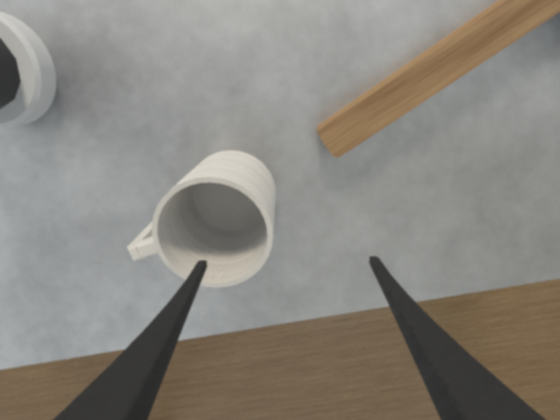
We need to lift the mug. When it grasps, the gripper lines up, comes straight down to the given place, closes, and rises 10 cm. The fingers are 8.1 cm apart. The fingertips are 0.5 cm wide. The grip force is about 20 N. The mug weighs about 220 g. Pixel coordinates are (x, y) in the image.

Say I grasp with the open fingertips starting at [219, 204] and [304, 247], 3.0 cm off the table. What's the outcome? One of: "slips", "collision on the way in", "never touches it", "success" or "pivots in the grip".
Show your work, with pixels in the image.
Way in: clear.
The fingers overlap it by 5.8 cm from their tips.
Width at the pads: 0.3 cm
Once gripped, the pads press on it head-on.
Weight: about 220 g
Center of mass: [218, 209], 4.2 cm horizontally from the middle of where it's gripped
The pads can hold that.
Answer: success
